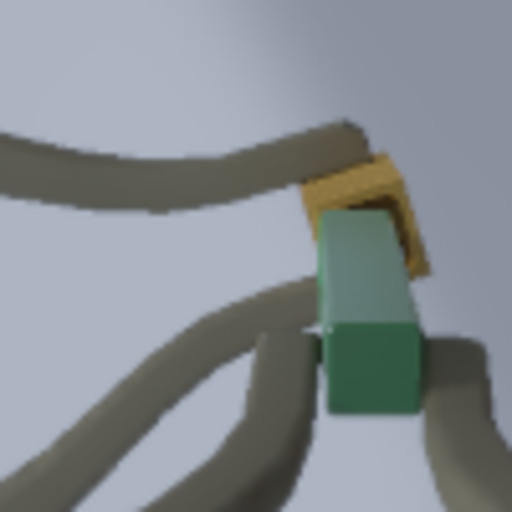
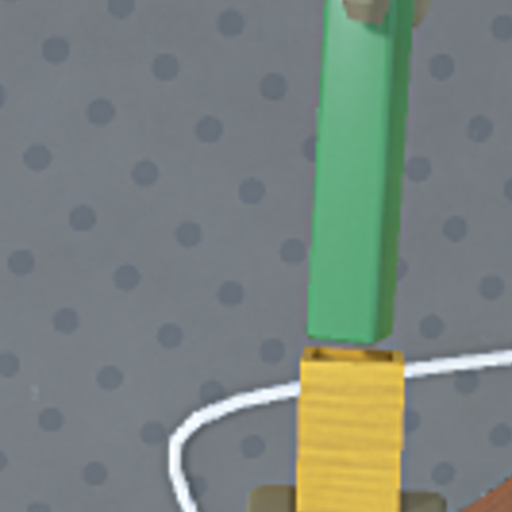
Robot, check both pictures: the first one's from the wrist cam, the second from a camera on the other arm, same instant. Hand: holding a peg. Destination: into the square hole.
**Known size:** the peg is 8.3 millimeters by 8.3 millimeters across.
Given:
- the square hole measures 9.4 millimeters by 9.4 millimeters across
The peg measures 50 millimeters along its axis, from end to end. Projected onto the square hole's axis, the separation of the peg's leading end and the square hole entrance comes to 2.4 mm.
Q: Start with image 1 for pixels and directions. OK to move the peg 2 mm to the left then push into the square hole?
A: No. That move goes the wrong way. Twist the peg 17° anticlockwise, as seen from its tail end. Move the peg 2 mm to the right. Then guide it straight in.

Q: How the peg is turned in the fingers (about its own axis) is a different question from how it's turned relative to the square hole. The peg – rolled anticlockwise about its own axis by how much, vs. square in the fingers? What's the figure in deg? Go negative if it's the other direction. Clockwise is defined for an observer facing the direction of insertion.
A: +2
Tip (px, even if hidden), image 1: [355, 246]
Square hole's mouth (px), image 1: [369, 242]
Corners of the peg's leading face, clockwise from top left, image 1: [322, 214], [388, 214], [387, 278], [322, 278]
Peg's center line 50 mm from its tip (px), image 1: [374, 371]
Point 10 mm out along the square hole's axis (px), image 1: [375, 258]
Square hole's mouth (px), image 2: [353, 355]
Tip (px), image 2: [350, 337]
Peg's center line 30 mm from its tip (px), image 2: [365, 77]
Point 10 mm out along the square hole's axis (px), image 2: [356, 270]
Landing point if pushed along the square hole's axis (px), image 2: [349, 357]
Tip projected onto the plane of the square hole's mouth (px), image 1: [353, 242]
